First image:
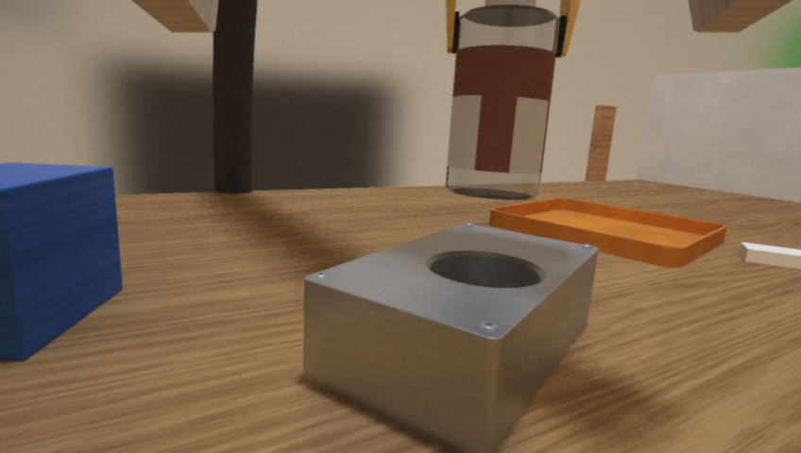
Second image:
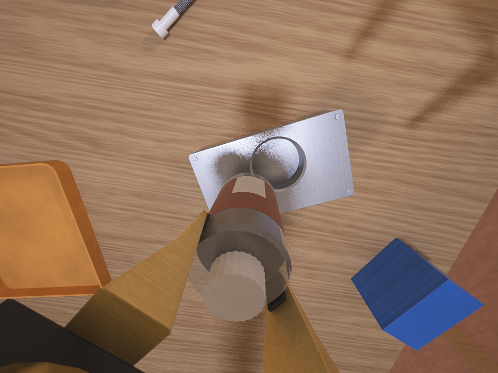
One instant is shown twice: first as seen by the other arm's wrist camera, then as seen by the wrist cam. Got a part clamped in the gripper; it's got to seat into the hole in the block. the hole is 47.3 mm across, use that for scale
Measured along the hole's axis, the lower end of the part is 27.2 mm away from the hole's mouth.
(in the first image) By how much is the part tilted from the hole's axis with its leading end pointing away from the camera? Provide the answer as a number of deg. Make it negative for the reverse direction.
-1.4

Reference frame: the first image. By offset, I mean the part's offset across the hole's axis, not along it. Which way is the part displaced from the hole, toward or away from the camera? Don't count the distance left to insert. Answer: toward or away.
away

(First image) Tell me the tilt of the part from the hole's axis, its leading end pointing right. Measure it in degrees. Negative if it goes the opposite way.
-0.1
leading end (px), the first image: (491, 193)
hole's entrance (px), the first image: (484, 267)
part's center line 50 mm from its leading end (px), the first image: (501, 87)
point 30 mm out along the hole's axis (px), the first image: (491, 198)
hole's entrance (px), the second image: (278, 165)
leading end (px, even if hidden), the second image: (247, 198)
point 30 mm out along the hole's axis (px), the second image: (282, 173)
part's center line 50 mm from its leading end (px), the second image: (243, 232)
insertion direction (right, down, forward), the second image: [0.03, -0.31, 0.95]
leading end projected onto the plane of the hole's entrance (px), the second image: (248, 188)
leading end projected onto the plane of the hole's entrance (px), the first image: (485, 247)
